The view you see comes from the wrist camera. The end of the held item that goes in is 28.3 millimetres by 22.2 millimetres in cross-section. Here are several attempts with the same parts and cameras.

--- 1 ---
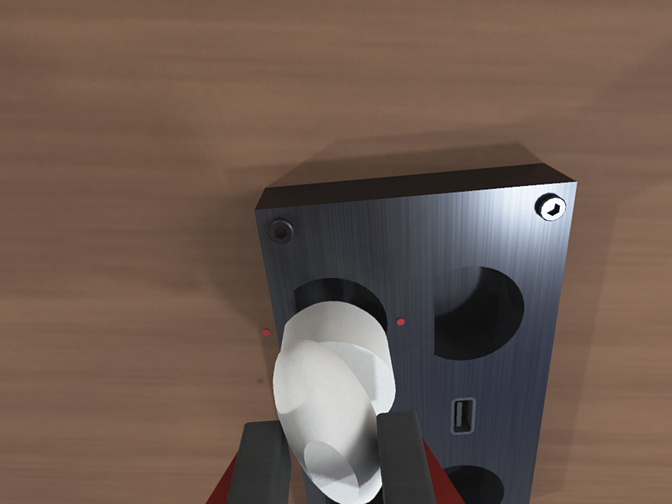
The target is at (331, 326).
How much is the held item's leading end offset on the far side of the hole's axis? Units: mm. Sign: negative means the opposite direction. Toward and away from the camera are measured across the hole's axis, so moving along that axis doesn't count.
3.3

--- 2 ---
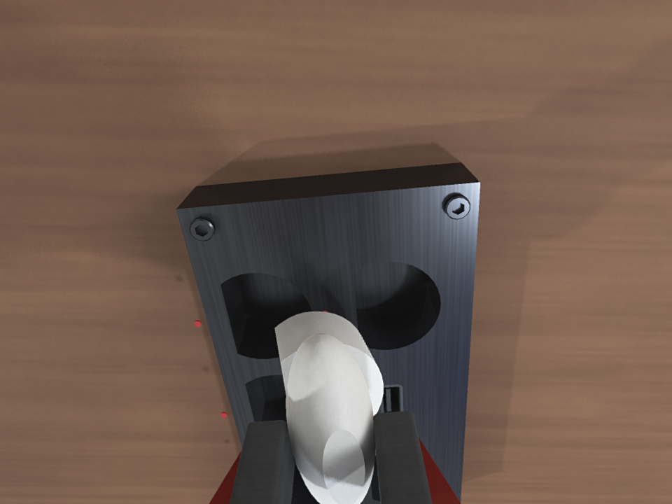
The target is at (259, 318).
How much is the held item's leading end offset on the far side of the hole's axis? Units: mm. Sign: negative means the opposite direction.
2.2

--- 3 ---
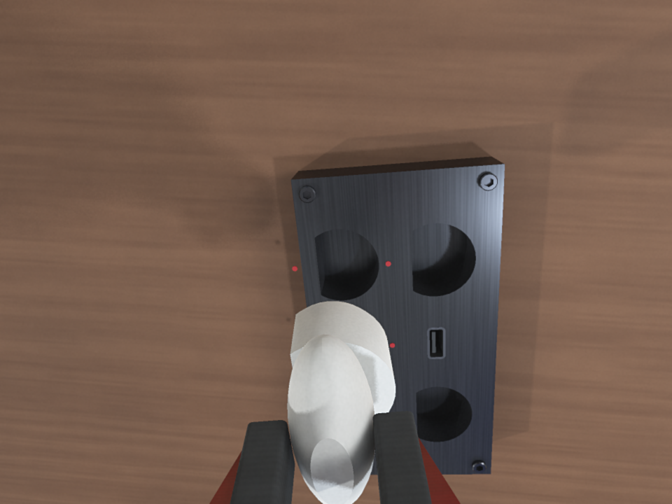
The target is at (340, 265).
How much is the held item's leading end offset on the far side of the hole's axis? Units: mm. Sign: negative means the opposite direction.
-1.3

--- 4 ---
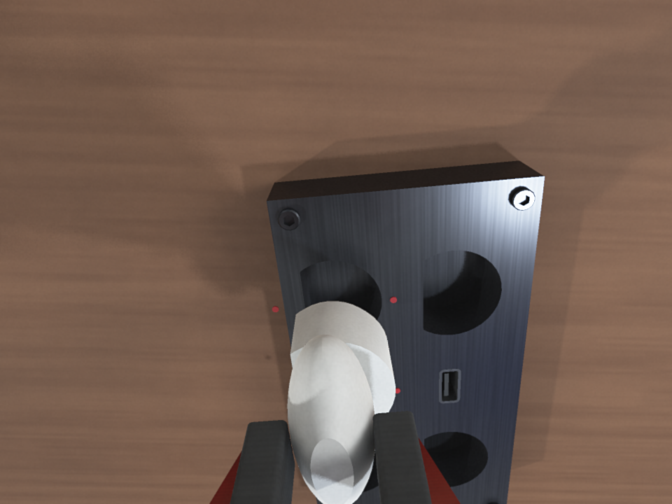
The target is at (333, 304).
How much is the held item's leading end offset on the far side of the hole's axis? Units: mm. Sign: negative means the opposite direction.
0.0
